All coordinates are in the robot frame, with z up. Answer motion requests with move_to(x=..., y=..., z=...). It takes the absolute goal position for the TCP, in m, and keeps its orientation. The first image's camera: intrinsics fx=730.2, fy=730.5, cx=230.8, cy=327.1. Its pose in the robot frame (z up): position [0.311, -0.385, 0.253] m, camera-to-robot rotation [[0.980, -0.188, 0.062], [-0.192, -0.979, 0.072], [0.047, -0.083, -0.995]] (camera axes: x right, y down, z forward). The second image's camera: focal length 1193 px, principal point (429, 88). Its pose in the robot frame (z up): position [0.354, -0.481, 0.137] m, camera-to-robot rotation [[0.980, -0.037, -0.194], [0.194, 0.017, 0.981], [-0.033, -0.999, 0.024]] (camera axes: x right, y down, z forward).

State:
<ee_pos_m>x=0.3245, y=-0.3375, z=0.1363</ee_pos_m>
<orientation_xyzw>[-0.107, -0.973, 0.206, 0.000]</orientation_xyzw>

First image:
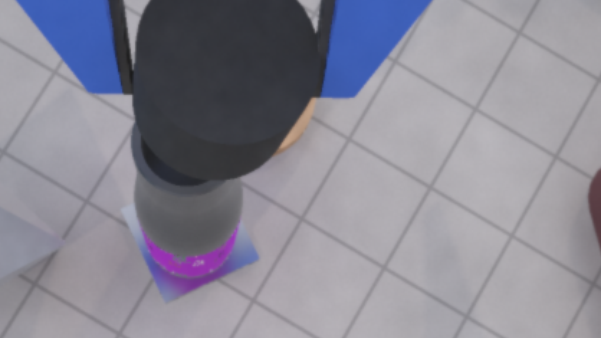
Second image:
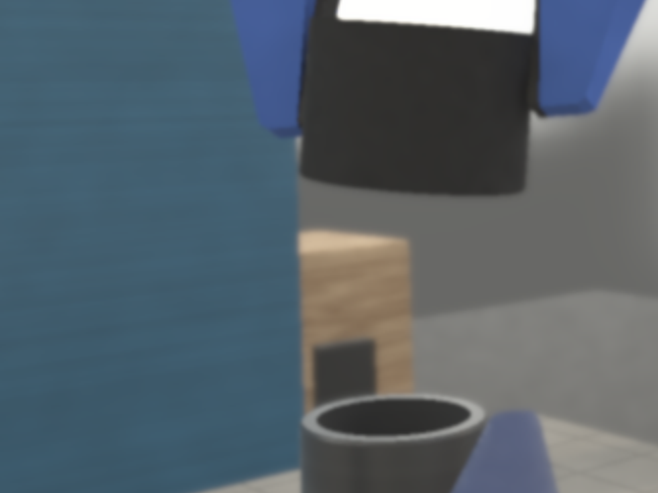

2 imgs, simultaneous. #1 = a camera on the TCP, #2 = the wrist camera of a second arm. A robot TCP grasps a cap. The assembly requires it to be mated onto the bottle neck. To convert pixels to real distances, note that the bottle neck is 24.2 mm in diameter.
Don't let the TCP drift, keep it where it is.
move_to(x=0.3245, y=-0.3375, z=0.1363)
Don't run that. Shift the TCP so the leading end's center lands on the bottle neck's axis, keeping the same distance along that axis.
move_to(x=0.3202, y=-0.3334, z=0.1363)
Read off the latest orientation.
[-0.107, -0.973, 0.206, 0.000]
